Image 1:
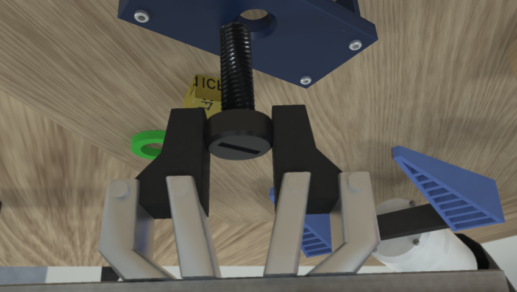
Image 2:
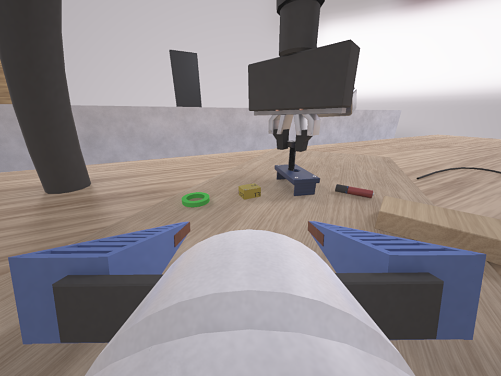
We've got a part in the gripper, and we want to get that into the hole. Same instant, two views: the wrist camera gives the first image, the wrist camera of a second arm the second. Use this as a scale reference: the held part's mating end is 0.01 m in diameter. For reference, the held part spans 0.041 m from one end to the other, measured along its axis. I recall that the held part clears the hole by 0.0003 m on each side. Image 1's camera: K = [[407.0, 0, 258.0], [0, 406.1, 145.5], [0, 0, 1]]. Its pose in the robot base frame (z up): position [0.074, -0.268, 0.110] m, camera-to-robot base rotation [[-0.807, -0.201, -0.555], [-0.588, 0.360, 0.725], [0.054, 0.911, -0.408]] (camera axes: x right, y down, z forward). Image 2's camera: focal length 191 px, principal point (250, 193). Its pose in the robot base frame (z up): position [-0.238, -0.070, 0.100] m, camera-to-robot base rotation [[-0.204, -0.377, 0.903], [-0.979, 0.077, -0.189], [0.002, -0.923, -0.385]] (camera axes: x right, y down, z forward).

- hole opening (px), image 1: (254, 25)
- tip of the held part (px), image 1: (235, 31)
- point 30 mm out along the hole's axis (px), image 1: (260, 109)
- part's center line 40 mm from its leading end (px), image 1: (239, 146)
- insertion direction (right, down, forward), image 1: [-0.05, -0.91, 0.41]
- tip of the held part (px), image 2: (291, 169)
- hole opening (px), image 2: (295, 170)
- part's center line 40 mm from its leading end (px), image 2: (293, 141)
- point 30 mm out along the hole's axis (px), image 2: (297, 149)
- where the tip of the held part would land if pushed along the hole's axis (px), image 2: (291, 169)
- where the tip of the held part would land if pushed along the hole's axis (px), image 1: (235, 30)

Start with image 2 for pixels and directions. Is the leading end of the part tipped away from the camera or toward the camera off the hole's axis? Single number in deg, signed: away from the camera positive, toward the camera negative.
0.0

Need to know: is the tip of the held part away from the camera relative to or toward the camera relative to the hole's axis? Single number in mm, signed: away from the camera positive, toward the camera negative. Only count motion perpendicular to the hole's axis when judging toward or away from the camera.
1.1

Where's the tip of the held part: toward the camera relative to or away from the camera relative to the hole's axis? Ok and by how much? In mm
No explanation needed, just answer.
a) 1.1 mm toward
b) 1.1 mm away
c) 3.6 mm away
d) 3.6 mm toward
b
